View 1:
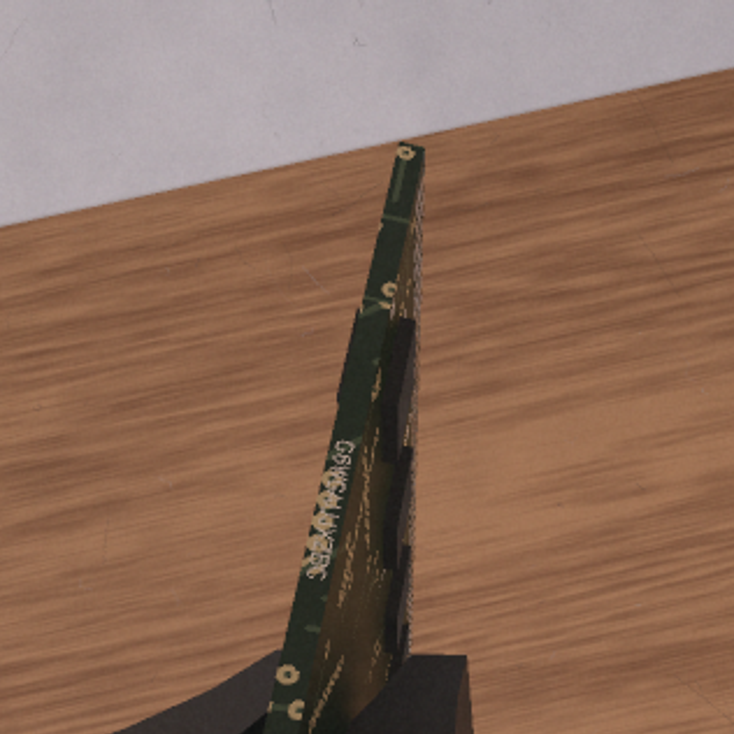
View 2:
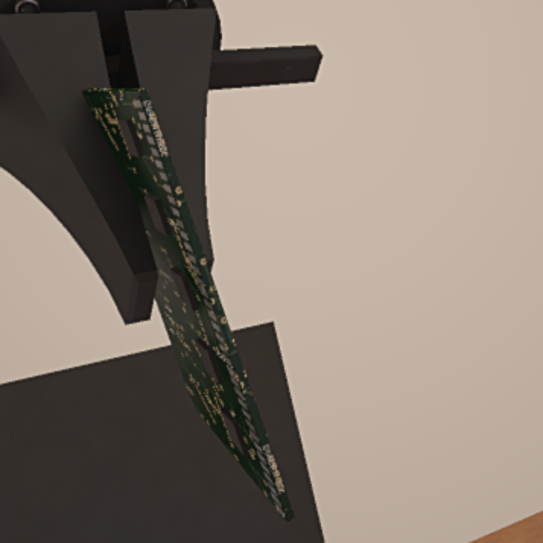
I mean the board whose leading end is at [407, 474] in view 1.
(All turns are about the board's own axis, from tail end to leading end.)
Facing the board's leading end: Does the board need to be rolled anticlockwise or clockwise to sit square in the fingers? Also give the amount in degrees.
15° clockwise
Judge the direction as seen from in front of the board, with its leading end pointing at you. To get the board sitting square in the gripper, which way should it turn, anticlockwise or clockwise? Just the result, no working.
Clockwise
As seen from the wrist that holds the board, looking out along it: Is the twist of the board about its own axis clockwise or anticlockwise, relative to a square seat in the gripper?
Clockwise
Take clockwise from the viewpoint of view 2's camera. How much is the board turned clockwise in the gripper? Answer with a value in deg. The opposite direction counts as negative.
-15
